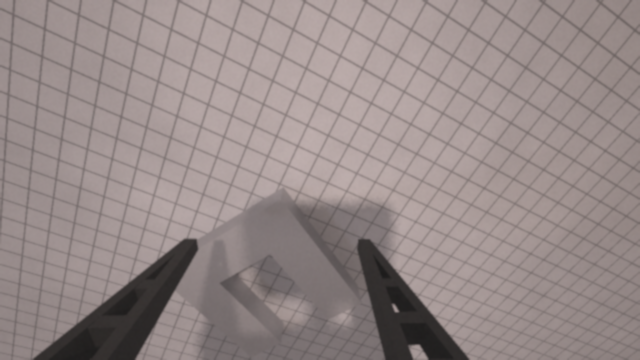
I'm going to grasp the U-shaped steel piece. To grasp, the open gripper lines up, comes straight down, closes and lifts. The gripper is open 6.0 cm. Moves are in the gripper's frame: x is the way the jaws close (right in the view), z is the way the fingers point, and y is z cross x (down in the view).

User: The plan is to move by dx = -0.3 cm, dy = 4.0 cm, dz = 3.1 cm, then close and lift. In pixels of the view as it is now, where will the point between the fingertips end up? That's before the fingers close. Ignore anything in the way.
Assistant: [280, 270]

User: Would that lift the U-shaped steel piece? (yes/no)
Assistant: no
